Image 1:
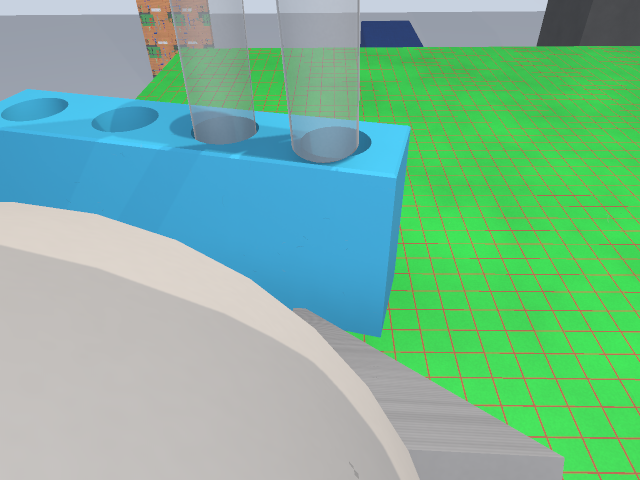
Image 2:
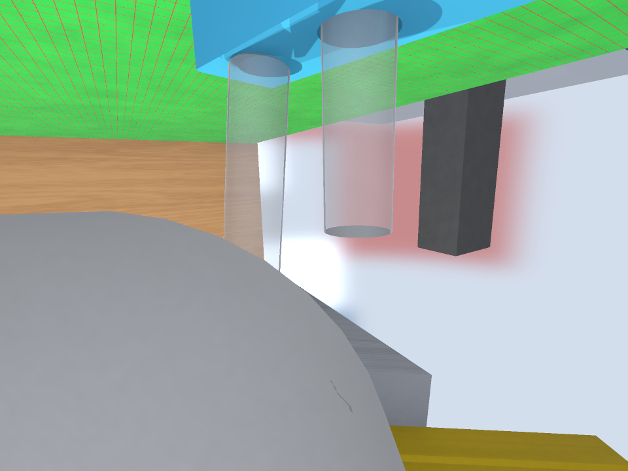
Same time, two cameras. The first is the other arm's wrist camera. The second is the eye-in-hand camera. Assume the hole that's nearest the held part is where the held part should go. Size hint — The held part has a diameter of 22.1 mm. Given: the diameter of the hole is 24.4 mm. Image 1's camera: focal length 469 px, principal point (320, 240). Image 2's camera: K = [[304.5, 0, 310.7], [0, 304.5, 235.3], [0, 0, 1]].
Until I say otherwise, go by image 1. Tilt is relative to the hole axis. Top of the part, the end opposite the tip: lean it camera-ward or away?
Away
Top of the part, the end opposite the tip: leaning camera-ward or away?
Camera-ward
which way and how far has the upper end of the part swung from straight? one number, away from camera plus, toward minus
-7°
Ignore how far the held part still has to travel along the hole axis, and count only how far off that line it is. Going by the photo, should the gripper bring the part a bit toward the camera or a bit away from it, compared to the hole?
A bit away from the camera, 6 mm.
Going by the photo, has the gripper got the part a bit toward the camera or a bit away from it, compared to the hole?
A bit toward the camera, 6 mm.
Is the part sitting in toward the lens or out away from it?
in
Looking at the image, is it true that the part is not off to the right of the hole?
Yes
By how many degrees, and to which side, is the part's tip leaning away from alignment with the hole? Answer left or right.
2 degrees, right
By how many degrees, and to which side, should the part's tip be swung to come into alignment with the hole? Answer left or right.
2 degrees, left
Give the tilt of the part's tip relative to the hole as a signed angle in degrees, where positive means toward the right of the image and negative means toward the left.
+2°
